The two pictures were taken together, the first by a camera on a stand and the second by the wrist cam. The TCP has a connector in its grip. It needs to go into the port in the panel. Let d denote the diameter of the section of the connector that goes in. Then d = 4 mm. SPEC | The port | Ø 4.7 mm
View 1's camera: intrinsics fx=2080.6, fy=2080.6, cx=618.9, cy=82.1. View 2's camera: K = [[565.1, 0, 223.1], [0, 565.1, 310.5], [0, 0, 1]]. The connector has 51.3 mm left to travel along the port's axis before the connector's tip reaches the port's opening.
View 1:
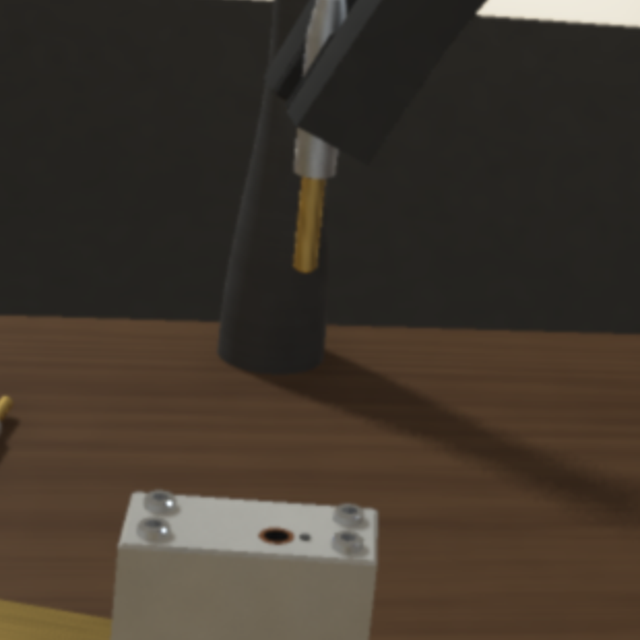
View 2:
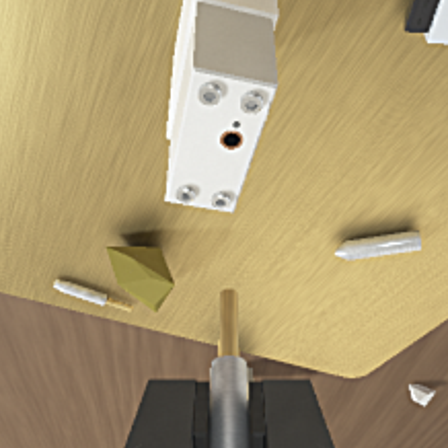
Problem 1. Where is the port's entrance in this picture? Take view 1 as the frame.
[276, 536]
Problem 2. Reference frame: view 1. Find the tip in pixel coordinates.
[304, 269]
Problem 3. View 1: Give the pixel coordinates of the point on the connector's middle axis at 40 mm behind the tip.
[326, 50]
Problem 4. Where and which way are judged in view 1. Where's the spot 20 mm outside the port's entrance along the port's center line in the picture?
[286, 434]
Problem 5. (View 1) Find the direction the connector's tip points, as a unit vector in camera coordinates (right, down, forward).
[-0.13, 0.96, 0.24]
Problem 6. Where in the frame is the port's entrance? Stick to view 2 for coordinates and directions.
[231, 140]
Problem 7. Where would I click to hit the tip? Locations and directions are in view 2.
[228, 292]
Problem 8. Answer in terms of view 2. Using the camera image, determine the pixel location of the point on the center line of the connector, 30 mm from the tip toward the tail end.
[229, 420]
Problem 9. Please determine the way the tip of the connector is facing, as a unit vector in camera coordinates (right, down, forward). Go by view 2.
[0.00, -0.82, 0.57]
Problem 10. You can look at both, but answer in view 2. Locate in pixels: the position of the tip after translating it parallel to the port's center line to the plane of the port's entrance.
[228, 138]
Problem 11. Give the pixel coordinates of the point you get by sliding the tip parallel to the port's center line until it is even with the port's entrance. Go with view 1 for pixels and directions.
[278, 533]
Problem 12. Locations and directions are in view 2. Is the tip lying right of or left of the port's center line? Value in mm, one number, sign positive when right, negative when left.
-0.8
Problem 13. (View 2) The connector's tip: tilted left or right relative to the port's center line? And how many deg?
0.0°
